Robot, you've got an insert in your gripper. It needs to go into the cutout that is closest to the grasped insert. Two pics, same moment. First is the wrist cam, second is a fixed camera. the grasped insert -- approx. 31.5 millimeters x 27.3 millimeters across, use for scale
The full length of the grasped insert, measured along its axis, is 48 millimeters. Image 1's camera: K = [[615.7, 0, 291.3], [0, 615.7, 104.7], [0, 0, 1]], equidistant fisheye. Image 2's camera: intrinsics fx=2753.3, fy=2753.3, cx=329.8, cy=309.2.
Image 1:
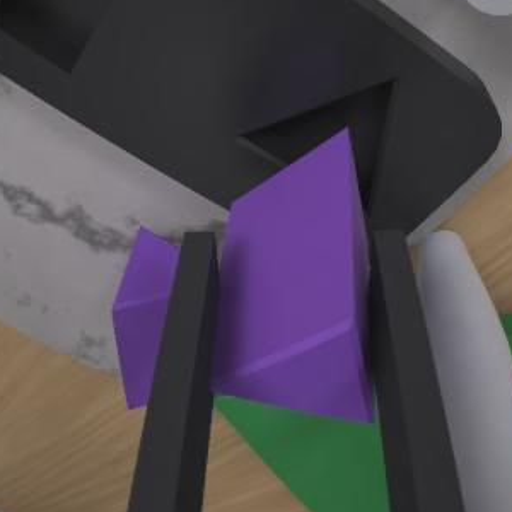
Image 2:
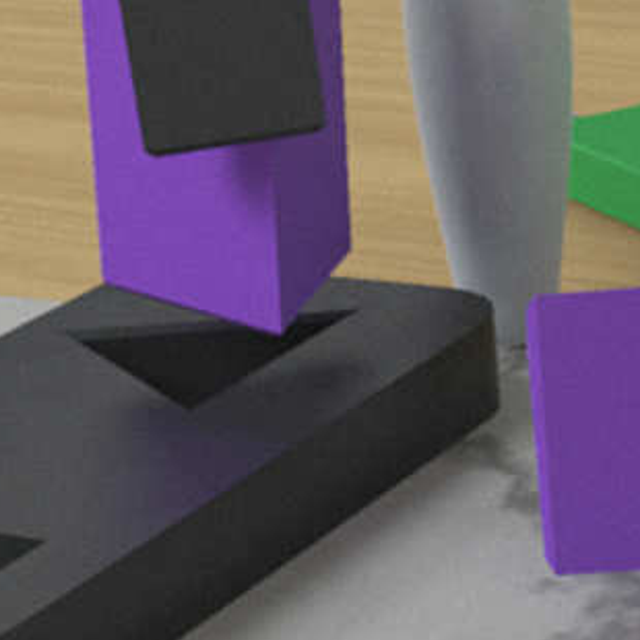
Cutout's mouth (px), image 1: [334, 148]
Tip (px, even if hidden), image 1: [315, 190]
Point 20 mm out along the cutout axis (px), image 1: [336, 207]
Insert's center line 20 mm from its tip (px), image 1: [313, 260]
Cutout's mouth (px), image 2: [204, 348]
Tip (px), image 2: [245, 294]
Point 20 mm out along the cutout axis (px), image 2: [186, 191]
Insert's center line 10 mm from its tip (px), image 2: [240, 215]
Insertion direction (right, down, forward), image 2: [0.09, 0.95, 0.31]
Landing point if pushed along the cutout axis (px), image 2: [251, 353]
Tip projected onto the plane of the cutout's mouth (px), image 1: [315, 169]
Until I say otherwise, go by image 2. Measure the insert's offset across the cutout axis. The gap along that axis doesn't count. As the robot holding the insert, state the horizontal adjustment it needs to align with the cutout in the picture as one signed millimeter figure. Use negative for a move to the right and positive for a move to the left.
+6 mm
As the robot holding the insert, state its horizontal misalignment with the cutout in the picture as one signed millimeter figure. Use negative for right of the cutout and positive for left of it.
-6 mm
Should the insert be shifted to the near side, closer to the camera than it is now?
No
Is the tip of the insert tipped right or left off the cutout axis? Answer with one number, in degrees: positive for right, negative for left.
-2.6
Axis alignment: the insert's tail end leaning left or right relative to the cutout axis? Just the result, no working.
Right
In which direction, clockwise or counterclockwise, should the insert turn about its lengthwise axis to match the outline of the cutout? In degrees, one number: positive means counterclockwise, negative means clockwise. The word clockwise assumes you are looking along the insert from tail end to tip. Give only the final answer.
-16.5
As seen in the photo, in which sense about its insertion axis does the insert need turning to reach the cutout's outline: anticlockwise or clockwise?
clockwise
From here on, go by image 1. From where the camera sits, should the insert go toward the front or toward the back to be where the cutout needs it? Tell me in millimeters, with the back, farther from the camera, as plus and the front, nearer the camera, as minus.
-6 mm
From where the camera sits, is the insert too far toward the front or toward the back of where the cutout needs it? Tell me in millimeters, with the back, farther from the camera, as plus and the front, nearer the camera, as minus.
+6 mm
